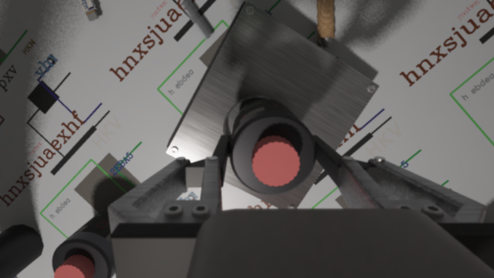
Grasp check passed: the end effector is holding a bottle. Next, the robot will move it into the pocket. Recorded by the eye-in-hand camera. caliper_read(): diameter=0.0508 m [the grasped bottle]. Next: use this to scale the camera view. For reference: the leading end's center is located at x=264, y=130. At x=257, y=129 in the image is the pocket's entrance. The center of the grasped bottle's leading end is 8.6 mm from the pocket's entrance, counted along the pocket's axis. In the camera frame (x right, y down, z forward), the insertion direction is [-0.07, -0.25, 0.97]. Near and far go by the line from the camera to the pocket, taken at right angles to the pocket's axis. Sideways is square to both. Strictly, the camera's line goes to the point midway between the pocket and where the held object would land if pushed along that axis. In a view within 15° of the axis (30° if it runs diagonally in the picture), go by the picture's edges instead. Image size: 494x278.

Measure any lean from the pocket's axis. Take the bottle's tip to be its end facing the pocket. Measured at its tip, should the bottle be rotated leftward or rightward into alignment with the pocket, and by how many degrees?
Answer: Leftward, 3°
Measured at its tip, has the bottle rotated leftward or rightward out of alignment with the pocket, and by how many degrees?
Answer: Rightward, 3°
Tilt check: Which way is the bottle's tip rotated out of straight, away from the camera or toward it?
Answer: The tip is rotated 2° away from the camera.
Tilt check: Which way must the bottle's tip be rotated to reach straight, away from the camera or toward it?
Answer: The tip must be rotated 2° toward the camera.
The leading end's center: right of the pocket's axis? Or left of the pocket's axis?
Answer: right
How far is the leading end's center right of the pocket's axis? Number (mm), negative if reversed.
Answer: 4.9
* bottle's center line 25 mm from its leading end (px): x=267, y=139
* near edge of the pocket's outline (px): x=241, y=102
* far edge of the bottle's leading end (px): x=277, y=154
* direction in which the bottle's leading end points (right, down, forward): [0.00, -0.24, 0.97]
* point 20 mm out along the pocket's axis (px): x=260, y=136
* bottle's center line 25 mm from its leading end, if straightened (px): x=270, y=139
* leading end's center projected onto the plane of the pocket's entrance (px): x=262, y=127
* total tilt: 4°
